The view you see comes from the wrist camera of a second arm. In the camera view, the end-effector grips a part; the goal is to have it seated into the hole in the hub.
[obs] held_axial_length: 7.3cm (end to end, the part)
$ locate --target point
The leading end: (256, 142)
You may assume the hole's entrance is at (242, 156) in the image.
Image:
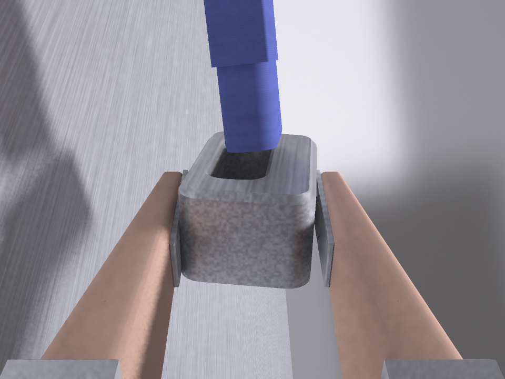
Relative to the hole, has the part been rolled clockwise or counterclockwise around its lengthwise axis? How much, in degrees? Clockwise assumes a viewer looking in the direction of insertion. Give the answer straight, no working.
1 degree counterclockwise
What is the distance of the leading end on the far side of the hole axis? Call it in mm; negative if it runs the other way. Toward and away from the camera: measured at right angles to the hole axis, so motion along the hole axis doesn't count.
-0.2
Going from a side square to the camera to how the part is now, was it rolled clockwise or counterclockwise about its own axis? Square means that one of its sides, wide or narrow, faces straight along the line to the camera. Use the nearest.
clockwise
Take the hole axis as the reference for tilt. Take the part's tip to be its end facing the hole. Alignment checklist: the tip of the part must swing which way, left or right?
left
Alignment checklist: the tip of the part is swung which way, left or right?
right
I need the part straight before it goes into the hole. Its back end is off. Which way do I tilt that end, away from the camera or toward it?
Toward the camera.
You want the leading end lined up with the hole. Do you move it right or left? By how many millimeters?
3.6 mm left
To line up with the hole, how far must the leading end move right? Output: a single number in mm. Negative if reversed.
-3.6
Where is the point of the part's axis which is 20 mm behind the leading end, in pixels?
(248, 65)
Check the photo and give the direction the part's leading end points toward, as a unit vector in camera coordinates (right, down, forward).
[0.10, 0.97, 0.24]
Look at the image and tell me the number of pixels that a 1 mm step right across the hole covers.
3.7
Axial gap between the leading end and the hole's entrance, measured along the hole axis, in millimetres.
4.0 mm
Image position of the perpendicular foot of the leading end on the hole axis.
(242, 141)
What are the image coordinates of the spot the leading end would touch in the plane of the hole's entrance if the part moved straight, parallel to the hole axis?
(255, 156)
